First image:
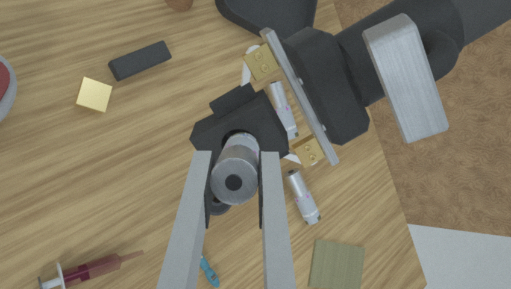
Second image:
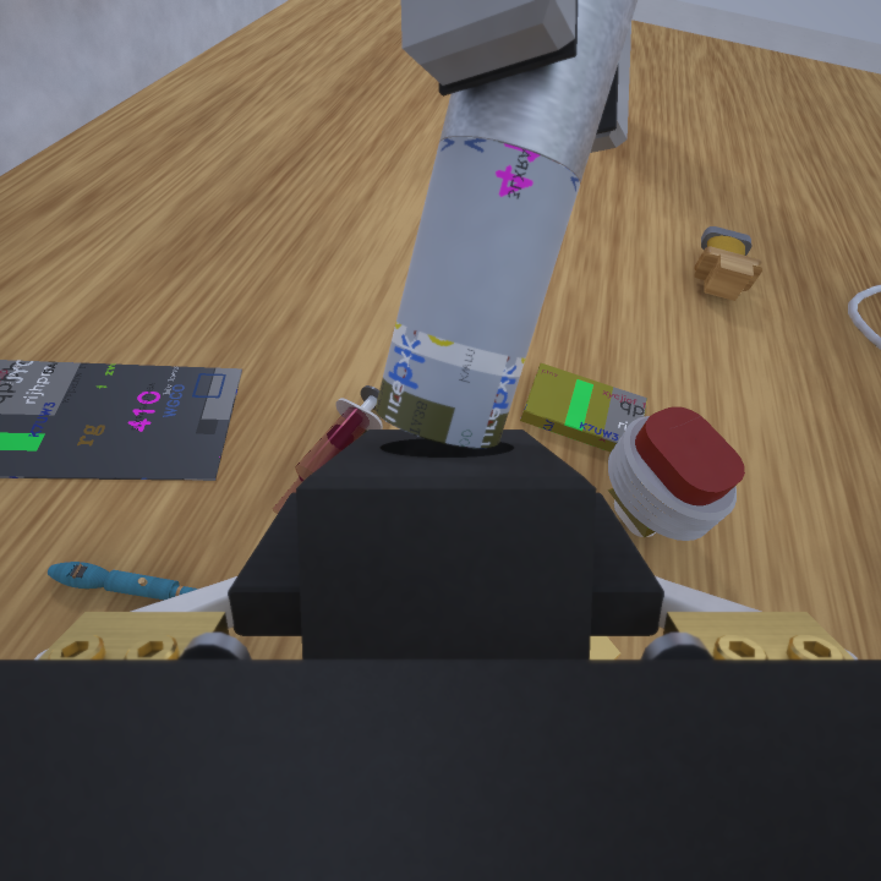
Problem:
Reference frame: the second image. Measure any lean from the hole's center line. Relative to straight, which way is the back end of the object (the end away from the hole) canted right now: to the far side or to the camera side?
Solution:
Camera side
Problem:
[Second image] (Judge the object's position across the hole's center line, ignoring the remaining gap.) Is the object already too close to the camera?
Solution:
Yes
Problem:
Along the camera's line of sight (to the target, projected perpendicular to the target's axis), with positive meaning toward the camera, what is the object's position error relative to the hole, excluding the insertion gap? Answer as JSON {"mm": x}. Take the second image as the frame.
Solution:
{"mm": 1.4}
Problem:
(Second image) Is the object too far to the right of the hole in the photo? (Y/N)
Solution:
N
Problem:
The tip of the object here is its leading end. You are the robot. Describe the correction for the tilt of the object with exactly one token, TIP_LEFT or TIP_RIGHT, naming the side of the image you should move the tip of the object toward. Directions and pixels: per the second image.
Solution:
TIP_RIGHT
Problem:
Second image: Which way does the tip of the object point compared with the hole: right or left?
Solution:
Left
